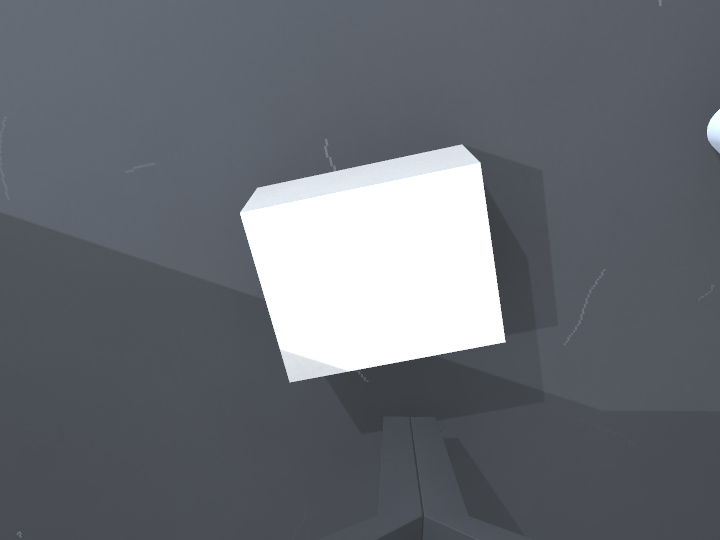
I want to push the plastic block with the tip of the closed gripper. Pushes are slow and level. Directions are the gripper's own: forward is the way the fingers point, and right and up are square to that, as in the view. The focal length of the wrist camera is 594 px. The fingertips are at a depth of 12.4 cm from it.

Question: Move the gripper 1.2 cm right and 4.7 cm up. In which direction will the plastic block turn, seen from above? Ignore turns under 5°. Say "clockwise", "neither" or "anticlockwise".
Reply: anticlockwise

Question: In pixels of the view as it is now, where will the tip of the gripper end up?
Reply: (484, 238)

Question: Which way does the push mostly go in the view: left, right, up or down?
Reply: up

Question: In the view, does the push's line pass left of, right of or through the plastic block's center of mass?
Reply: Right of it
